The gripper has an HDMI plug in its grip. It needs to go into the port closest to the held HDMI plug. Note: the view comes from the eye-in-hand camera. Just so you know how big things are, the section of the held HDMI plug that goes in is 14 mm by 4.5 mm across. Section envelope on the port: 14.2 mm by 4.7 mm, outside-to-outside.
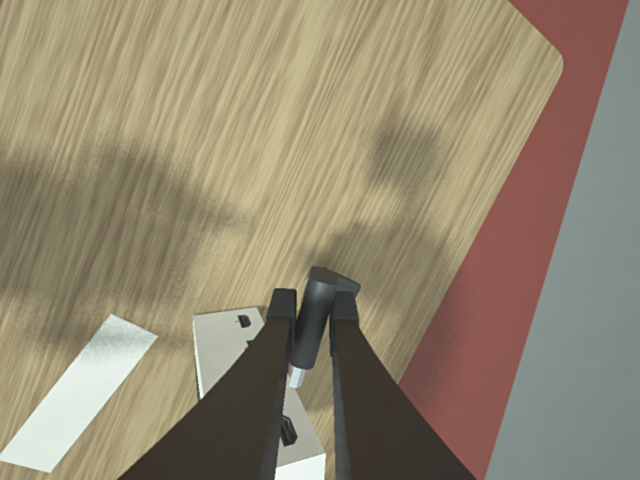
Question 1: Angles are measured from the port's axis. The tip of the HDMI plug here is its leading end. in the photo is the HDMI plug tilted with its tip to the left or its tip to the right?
left
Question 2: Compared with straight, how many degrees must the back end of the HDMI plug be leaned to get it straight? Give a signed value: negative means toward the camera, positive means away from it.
-3°
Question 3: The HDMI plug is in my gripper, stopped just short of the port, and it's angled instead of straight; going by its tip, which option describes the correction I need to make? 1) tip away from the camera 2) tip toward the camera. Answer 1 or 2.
1
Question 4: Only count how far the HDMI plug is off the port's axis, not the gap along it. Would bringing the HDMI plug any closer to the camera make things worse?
Yes
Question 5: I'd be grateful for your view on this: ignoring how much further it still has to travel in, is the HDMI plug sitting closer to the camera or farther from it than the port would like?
closer
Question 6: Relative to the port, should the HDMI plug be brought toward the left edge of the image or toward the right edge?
It should be brought toward the left edge.
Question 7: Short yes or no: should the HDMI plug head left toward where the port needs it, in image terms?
Yes
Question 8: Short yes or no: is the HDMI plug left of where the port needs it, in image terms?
No
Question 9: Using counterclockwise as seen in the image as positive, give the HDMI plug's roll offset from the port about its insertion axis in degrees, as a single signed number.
-22
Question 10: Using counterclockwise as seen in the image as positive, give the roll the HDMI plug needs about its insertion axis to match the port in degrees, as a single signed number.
22
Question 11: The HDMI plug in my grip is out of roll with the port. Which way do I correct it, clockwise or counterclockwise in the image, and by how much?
Counterclockwise, by 22°.
